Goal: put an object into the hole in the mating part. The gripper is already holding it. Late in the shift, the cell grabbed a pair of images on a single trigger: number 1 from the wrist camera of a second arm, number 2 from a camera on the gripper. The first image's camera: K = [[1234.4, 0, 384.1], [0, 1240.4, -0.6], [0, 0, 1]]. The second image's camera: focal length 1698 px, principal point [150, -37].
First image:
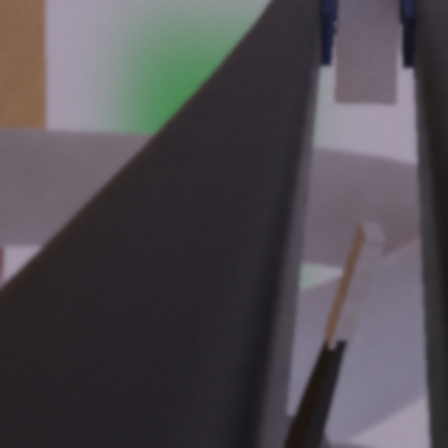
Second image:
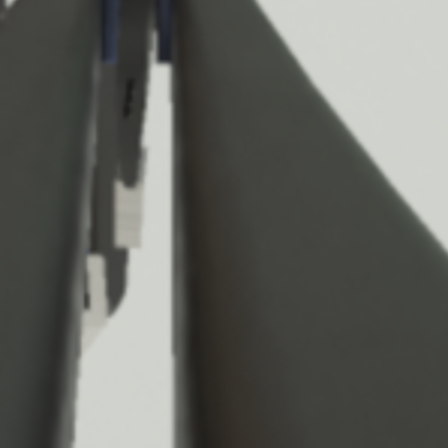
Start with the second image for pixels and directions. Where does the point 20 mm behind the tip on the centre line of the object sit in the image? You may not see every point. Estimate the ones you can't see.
[132, 153]
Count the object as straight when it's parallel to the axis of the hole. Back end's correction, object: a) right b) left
a
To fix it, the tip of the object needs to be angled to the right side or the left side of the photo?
It needs to be angled to the left side.
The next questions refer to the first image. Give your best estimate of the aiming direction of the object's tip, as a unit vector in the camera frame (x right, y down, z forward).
[0.28, -0.91, -0.30]
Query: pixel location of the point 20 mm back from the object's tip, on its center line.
[332, 354]
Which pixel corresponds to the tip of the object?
[372, 230]
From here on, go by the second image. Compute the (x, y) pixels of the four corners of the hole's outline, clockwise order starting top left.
[60, 272], [86, 272], [88, 308], [62, 308]
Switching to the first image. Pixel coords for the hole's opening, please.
[366, 89]
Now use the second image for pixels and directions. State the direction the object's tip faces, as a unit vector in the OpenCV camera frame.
[-0.02, 0.52, 0.85]
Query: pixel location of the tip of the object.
[130, 230]
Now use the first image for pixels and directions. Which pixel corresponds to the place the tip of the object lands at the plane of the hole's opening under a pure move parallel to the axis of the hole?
[377, 88]
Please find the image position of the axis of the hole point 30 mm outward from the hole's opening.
[360, 295]
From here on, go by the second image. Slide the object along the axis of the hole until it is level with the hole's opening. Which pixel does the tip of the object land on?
[85, 295]
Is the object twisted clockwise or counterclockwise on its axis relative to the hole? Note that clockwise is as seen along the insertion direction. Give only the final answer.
clockwise
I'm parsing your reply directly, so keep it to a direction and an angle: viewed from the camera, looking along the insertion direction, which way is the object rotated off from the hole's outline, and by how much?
clockwise 11°
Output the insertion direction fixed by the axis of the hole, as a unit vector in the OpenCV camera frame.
[-0.28, 0.51, 0.81]
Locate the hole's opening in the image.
[74, 290]
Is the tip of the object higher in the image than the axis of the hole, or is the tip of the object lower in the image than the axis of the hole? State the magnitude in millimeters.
0 mm
